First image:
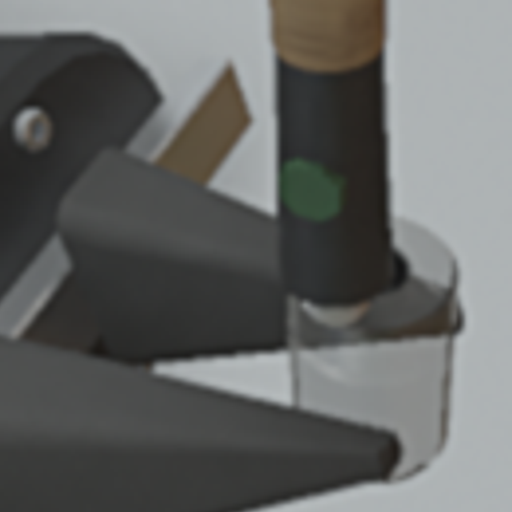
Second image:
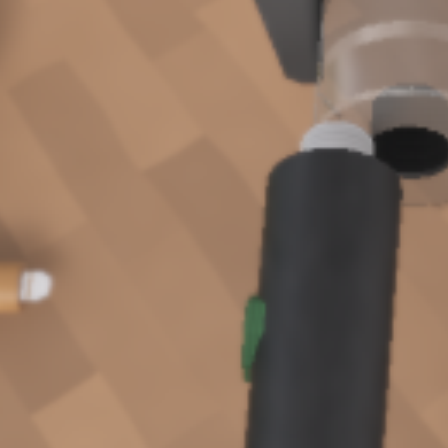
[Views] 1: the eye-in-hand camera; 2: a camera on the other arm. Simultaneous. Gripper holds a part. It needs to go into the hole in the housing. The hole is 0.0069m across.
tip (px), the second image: (338,142)
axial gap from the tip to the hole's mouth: 0.2 mm
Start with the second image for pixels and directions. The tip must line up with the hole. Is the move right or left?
right
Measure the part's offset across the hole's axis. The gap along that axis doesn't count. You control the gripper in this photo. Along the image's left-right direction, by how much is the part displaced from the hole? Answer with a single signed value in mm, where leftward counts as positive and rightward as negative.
+6.1 mm
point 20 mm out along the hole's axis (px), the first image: (377,111)
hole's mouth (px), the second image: (410,153)
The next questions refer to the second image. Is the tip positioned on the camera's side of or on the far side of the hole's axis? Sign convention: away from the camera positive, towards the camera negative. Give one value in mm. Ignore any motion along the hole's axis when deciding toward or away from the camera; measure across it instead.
-1.3
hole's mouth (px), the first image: (373,268)
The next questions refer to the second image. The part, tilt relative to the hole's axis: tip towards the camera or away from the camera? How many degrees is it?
away, 1°
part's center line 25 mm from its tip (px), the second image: (316,415)
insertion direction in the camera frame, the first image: [0.01, 0.85, 0.53]
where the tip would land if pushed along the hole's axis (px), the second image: (338,140)
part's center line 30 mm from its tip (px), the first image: (329,55)
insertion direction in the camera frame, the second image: [0.04, -0.76, 0.65]
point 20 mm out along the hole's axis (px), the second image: (404,366)
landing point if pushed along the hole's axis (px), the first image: (336,305)
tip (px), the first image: (336,303)
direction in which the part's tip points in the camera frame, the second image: [0.04, -0.74, 0.67]
